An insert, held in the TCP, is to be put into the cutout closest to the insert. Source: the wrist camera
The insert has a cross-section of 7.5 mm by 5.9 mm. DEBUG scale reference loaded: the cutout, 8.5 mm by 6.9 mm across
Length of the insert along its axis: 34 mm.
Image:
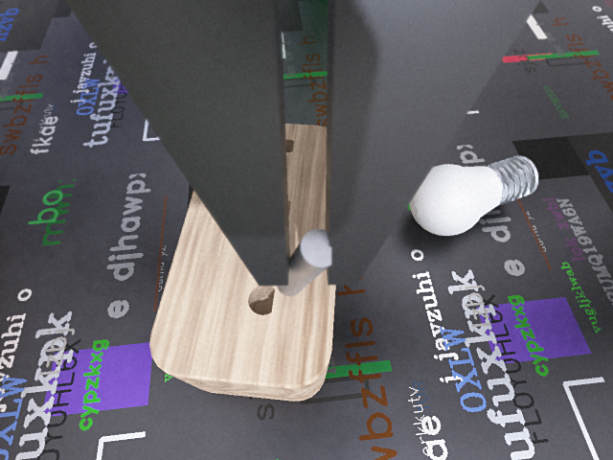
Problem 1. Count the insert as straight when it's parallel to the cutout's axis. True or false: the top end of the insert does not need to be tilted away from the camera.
False
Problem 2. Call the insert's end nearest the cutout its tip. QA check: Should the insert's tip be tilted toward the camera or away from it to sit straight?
The tip should be tilted 13° toward the camera.
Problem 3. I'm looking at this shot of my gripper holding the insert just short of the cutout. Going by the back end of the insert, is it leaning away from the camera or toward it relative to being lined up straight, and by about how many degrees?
Toward the camera, 13°
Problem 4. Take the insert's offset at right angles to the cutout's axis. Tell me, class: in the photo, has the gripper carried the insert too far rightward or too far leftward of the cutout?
It has carried it too far rightward.
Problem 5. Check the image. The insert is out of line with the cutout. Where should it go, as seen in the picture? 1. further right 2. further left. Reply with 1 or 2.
2
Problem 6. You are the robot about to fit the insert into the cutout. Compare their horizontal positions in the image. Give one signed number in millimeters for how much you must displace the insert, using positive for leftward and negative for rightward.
+7.9 mm
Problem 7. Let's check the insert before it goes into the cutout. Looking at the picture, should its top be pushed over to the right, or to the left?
Left
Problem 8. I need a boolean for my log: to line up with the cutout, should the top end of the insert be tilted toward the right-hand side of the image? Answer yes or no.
no
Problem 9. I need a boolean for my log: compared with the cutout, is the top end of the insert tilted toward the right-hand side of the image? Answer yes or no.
yes
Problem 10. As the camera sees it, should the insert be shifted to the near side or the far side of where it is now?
the near side
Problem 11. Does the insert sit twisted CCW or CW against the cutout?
It sits twisted 6° CCW.
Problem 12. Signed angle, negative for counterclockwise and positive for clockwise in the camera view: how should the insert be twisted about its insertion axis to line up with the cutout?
6°
